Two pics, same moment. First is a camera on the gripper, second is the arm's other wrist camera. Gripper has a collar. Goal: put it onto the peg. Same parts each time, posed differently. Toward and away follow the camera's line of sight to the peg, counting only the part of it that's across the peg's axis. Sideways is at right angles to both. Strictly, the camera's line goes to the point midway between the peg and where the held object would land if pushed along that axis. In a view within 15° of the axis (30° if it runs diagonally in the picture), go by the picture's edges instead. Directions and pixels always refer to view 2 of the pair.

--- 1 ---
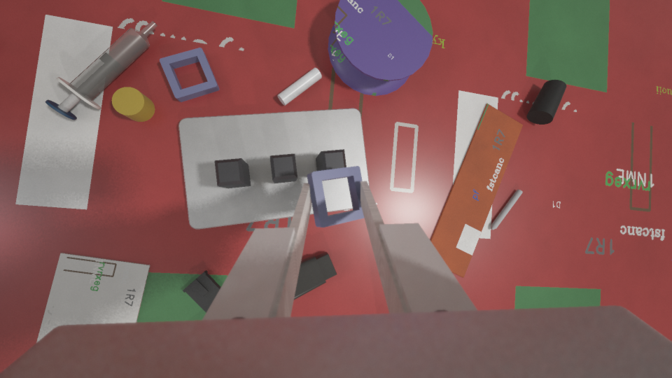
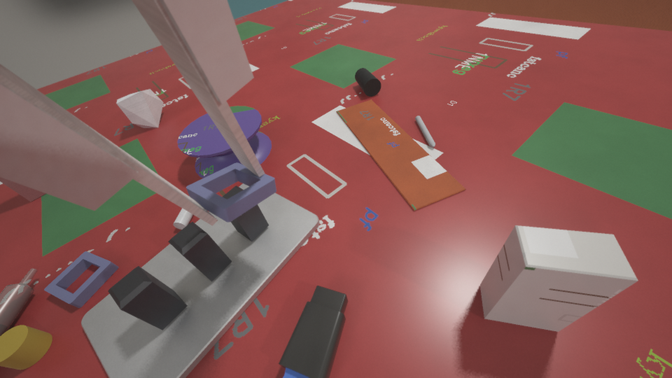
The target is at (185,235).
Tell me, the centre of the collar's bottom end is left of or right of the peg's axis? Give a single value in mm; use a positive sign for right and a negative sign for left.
+30
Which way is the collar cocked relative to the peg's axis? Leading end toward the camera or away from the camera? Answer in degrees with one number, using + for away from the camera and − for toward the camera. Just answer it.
-4
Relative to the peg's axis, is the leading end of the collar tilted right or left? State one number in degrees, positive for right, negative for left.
-14
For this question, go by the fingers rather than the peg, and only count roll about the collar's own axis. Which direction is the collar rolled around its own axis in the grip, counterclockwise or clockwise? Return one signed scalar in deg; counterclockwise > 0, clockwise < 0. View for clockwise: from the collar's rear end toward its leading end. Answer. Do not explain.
+9
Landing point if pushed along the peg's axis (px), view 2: (248,218)
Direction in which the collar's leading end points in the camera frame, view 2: [0.00, 0.83, 0.56]

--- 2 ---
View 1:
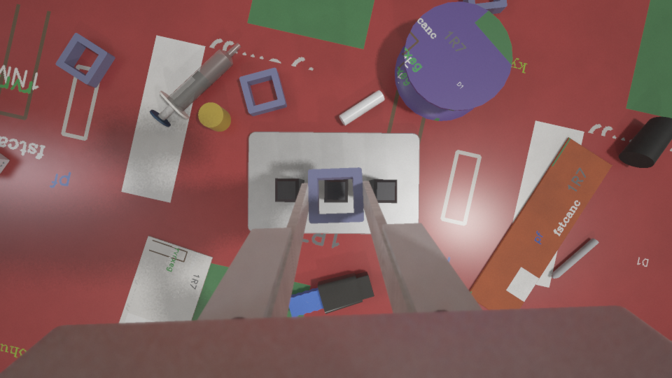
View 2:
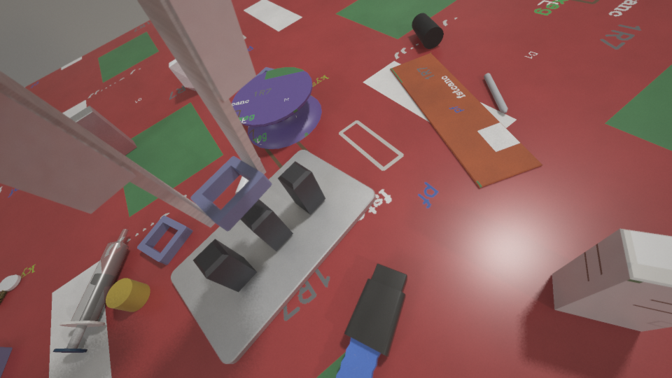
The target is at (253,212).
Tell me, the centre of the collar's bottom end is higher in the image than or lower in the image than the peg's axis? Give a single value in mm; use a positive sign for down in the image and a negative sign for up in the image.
0
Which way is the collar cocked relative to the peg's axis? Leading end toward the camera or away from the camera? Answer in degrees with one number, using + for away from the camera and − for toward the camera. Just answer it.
-7
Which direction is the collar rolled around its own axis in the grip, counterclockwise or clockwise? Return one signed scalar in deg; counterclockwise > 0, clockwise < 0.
0
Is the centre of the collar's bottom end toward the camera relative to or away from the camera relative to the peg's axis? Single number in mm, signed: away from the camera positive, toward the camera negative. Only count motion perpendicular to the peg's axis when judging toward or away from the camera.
-3
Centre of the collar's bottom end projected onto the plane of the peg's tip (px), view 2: (256,215)
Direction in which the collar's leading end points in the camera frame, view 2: [0.34, 0.57, 0.75]

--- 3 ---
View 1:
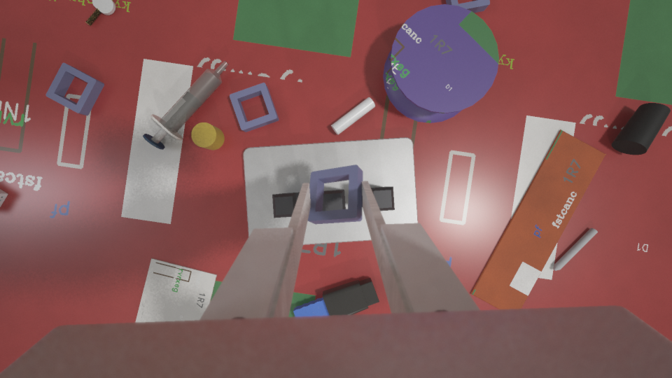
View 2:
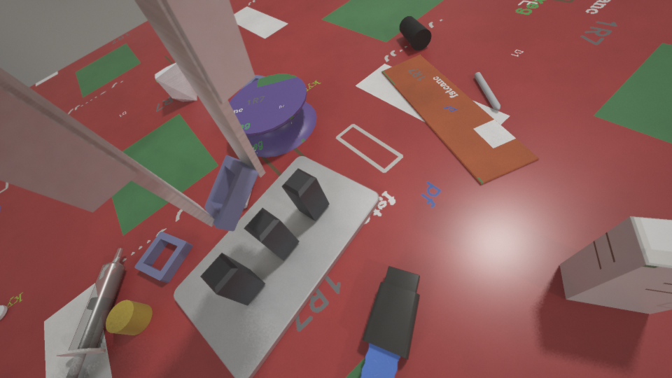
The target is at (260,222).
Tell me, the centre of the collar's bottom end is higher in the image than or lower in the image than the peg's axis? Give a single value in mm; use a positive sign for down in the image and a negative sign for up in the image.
-3
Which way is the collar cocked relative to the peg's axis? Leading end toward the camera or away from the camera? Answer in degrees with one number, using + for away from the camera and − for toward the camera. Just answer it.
-21
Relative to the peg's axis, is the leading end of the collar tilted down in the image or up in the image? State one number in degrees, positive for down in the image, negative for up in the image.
-27
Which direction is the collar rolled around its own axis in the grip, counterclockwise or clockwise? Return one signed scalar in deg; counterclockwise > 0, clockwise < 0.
-5
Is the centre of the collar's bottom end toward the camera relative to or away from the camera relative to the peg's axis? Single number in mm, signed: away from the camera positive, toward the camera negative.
+4
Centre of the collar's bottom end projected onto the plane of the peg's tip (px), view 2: (259,215)
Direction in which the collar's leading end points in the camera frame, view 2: [0.72, 0.29, 0.63]

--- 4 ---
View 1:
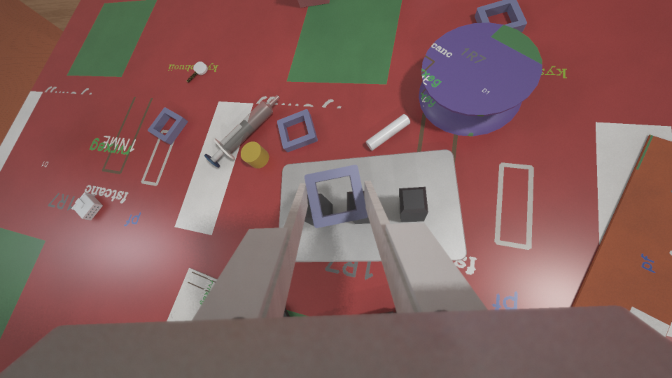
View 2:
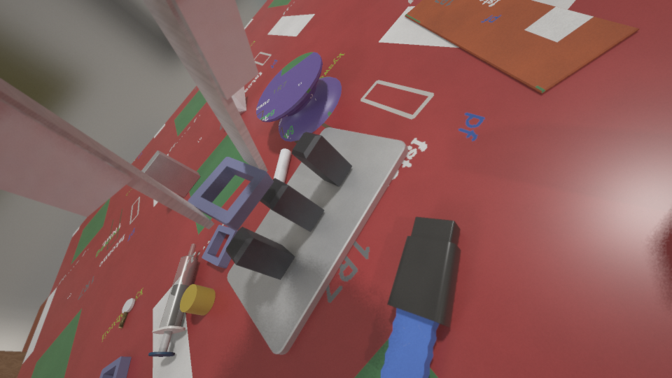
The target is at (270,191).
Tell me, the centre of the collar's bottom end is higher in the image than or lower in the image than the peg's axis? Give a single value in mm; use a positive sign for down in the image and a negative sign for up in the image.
+11
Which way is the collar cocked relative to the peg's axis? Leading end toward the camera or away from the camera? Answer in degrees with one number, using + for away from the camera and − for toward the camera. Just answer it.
+18
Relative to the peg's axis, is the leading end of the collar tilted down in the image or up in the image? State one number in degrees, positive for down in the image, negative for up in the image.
+12
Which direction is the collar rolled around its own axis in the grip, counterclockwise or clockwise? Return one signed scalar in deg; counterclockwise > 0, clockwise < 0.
+9
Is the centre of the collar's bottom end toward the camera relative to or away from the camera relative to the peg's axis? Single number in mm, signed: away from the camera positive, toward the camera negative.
+1
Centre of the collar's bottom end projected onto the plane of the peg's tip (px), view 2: (259,208)
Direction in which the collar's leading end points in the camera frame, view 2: [0.23, 0.54, 0.81]

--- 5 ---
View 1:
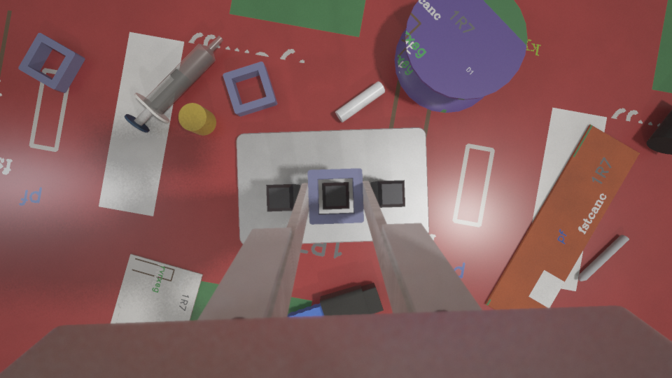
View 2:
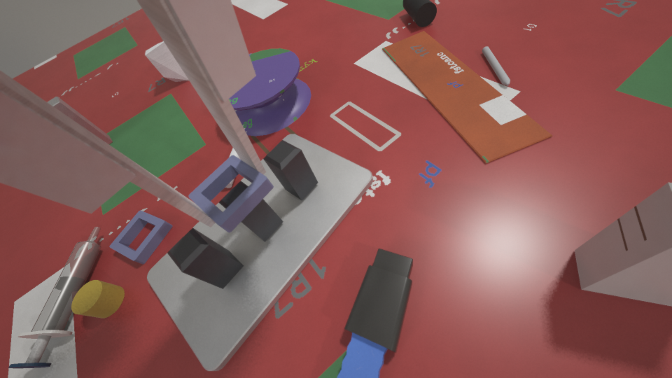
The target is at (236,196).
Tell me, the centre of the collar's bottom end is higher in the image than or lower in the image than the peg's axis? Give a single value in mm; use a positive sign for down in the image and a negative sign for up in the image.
0
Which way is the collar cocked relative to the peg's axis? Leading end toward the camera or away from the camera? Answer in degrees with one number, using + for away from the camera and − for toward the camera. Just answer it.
0
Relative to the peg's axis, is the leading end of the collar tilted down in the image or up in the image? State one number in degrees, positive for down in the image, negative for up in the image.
0
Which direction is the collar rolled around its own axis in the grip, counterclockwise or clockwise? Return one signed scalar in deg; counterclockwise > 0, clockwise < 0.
0
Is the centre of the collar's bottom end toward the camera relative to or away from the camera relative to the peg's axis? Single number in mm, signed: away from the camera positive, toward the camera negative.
0
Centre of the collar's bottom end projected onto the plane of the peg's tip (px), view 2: (236,196)
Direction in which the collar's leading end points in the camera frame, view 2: [0.23, 0.54, 0.81]
